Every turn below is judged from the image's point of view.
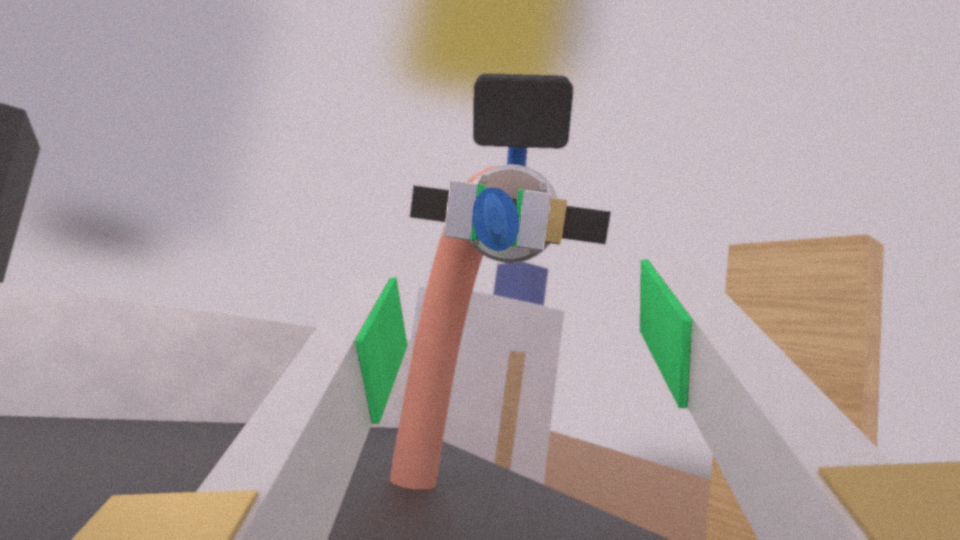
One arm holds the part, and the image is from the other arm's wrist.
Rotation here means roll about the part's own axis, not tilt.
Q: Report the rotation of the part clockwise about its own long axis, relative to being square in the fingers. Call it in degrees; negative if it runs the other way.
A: -19
